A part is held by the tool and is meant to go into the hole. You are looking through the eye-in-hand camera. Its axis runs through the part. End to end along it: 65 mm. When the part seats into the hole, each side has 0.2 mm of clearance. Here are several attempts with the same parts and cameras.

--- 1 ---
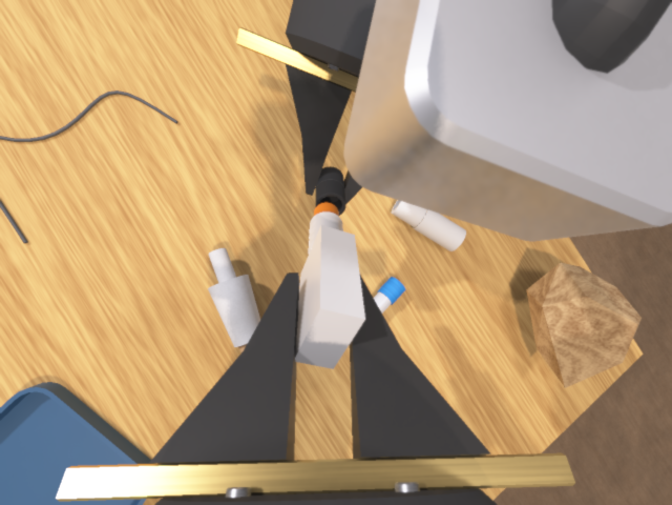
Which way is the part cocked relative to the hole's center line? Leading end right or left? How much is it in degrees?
0 degrees
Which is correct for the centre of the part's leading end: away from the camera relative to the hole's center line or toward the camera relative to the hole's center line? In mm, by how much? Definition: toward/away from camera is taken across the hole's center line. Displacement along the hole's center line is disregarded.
Toward, 5.8 mm
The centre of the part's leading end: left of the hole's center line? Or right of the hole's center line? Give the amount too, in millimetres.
Left, 2.1 mm
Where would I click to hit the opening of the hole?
(330, 206)
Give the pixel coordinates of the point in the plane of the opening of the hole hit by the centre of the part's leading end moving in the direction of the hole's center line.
(326, 195)

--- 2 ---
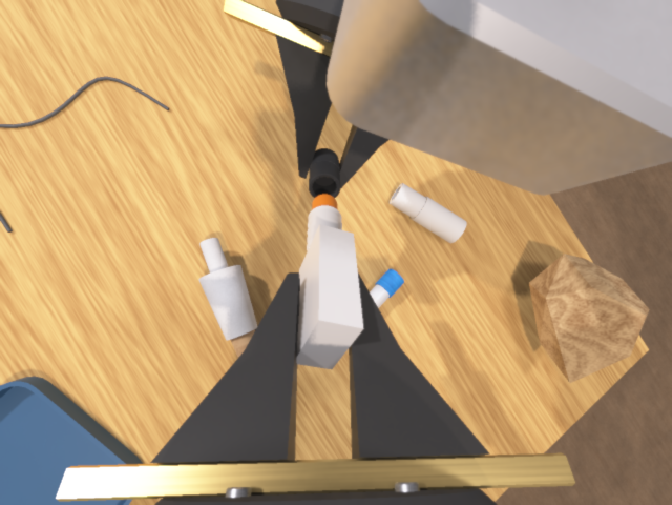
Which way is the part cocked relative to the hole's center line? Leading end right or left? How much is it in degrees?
0 degrees
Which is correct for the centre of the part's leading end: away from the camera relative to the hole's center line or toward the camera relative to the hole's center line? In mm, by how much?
0.0 mm
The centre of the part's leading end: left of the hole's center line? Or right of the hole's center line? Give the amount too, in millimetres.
0.0 mm
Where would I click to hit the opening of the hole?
(324, 188)
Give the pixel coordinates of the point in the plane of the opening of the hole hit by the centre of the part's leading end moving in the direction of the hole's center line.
(324, 188)

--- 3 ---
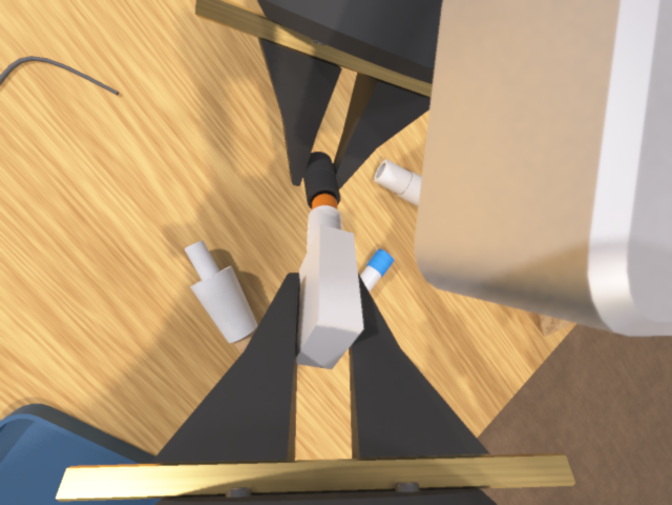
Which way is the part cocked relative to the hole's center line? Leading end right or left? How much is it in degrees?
Right, 6 degrees
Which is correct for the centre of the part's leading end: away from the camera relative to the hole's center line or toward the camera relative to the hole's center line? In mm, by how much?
0.0 mm
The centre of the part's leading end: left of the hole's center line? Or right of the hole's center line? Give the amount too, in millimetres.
0.0 mm
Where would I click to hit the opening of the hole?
(324, 200)
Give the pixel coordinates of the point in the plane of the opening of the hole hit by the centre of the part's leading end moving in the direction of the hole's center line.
(324, 200)

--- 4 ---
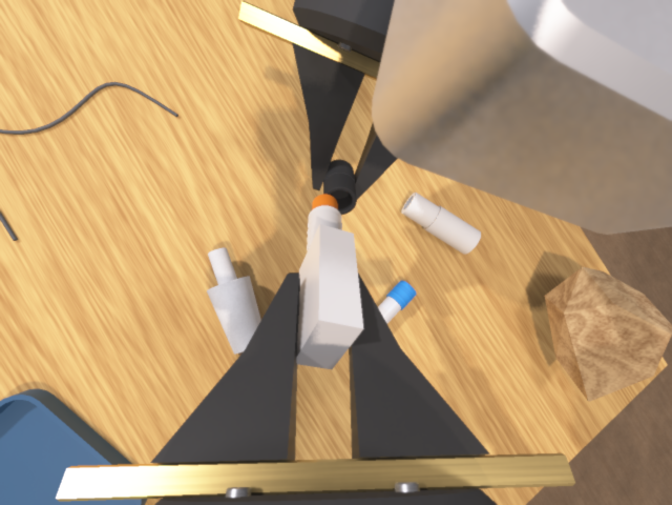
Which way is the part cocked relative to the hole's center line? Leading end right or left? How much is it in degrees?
Left, 1 degree
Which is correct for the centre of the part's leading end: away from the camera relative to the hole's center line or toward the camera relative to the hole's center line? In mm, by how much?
Toward, 1.0 mm
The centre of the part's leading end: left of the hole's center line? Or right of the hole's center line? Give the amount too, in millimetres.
Left, 6.3 mm
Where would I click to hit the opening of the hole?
(339, 202)
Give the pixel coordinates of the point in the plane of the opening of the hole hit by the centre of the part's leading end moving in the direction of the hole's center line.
(324, 200)

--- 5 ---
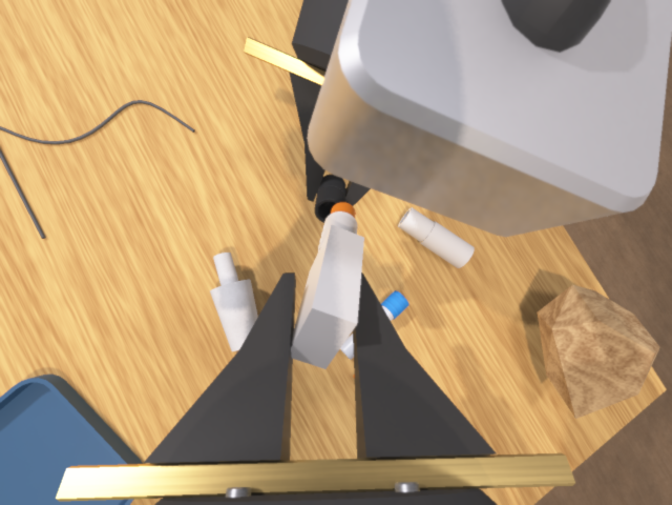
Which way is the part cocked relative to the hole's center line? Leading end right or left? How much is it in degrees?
Right, 4 degrees
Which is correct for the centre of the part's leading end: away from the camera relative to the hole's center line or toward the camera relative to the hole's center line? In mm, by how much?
Toward, 8.3 mm
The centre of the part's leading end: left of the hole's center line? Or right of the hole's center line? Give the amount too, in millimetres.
Right, 6.1 mm
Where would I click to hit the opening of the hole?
(329, 212)
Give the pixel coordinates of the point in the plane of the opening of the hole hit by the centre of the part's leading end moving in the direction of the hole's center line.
(344, 197)

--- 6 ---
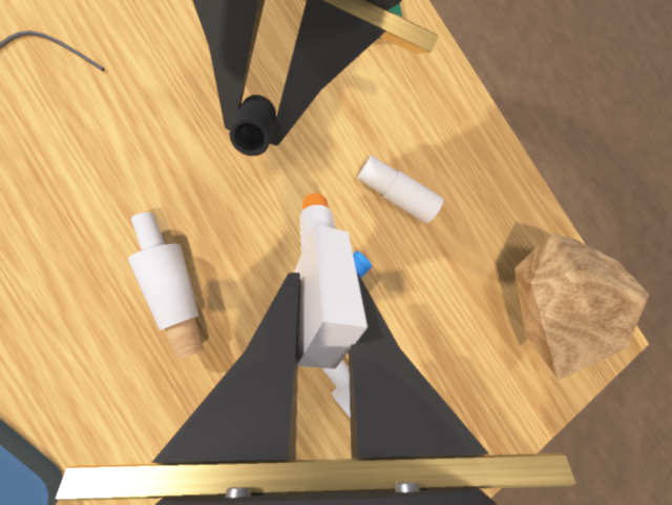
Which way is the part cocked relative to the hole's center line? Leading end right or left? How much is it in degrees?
Left, 5 degrees
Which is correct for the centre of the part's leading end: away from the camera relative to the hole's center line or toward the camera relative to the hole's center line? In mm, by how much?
Away, 20.9 mm
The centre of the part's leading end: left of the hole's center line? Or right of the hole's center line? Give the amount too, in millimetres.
Right, 28.0 mm
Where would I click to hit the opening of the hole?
(249, 138)
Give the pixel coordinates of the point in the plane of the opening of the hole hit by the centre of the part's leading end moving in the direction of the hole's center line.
(315, 200)

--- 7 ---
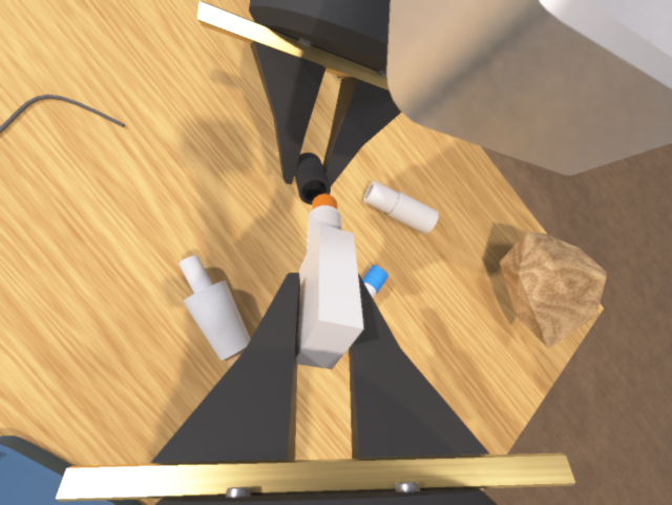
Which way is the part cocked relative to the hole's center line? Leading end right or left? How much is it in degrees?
Right, 10 degrees
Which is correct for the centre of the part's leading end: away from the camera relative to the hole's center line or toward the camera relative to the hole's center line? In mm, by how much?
Toward, 0.4 mm
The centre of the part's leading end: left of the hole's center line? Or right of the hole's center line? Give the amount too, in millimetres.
Right, 2.5 mm
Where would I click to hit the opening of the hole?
(314, 192)
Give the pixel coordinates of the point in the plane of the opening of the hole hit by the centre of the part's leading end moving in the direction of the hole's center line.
(320, 189)

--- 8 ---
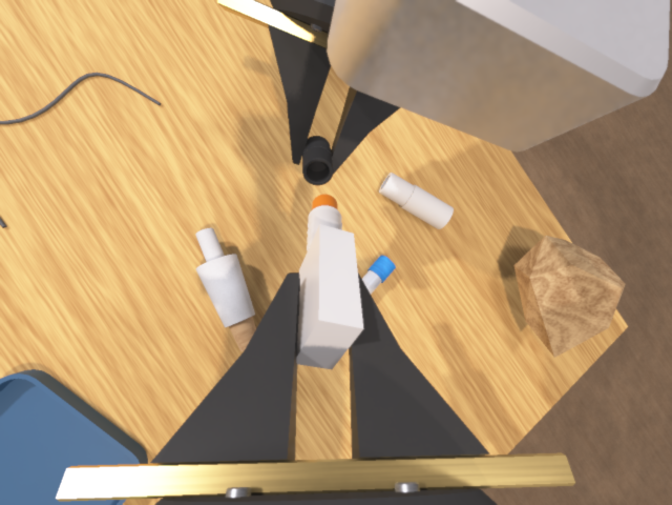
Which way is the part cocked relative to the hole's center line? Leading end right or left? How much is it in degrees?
Right, 2 degrees
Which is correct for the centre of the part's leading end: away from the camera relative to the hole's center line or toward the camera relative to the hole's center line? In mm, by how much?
Away, 1.4 mm
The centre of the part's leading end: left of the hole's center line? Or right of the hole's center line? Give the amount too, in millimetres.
Right, 1.9 mm
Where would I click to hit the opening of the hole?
(318, 172)
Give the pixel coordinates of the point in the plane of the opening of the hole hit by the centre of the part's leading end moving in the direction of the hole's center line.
(322, 175)
